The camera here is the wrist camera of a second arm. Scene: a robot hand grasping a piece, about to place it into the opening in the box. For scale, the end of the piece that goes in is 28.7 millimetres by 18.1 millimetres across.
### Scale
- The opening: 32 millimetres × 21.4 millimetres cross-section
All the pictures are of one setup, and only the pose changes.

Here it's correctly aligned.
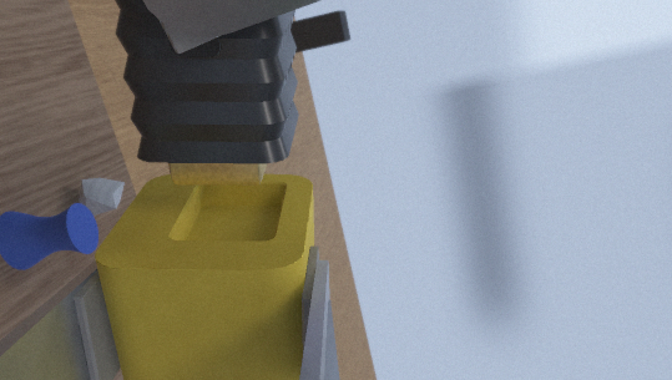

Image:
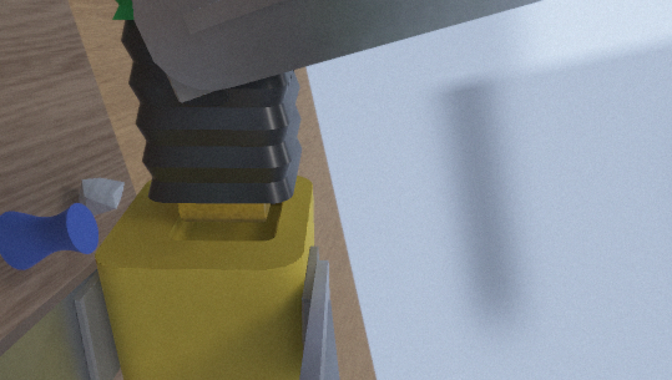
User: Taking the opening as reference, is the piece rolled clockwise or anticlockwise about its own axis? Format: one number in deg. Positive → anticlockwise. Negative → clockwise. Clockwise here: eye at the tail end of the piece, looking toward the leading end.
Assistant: 0
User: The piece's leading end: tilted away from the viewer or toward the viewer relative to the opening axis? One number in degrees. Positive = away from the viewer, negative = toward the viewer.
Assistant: 0
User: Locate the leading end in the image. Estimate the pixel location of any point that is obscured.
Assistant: (234, 196)
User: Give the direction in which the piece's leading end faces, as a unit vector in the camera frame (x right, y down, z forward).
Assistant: [-0.01, 0.85, 0.53]
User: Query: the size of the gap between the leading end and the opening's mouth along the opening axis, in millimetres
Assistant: 2

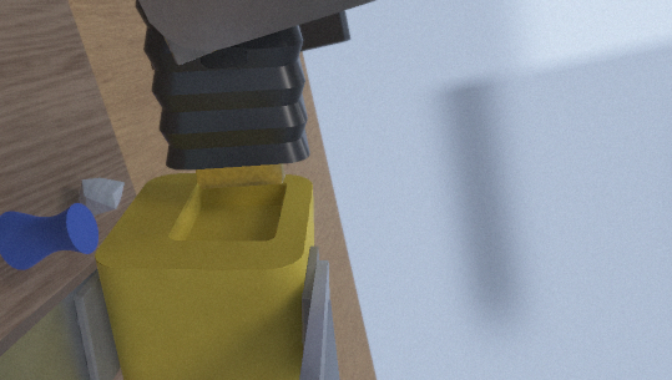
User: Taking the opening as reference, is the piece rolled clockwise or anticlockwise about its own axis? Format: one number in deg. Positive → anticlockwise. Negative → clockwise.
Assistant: 7
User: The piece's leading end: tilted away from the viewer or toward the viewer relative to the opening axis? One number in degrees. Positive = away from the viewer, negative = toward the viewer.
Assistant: 1
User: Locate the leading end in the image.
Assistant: (243, 162)
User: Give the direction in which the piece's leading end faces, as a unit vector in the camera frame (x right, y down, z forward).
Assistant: [0.02, 0.83, 0.56]
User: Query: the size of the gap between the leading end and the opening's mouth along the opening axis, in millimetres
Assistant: 9

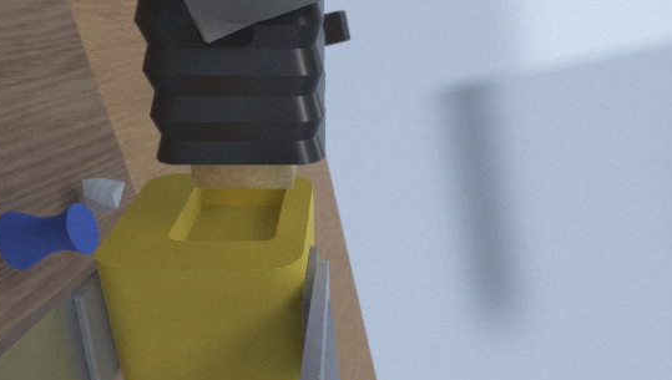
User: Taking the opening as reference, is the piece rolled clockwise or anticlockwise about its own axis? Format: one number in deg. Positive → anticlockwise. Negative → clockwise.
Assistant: 2
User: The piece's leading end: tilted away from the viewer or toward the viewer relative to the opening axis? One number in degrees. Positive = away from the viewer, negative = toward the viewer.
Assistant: 1
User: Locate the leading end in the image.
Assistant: (251, 161)
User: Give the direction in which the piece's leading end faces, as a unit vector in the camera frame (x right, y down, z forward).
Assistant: [-0.01, 0.84, 0.55]
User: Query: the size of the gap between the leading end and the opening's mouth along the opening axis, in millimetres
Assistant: 15

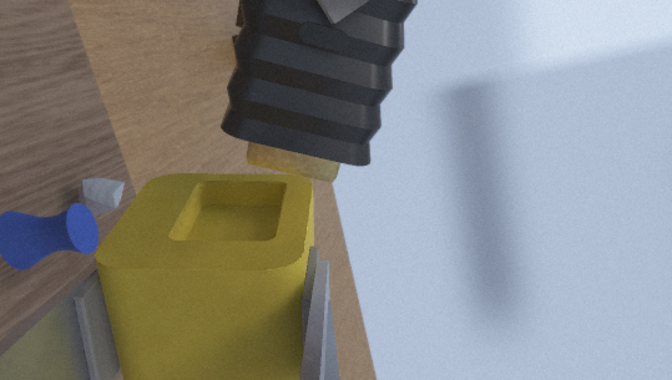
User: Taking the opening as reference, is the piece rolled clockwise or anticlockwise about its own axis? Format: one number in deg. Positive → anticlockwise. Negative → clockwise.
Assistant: 3
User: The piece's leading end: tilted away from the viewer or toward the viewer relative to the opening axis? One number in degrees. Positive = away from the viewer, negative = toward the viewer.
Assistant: 3
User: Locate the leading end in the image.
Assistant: (292, 149)
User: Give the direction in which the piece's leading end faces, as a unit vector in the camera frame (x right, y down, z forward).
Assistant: [-0.26, 0.81, 0.52]
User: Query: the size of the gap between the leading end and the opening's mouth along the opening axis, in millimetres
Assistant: 14
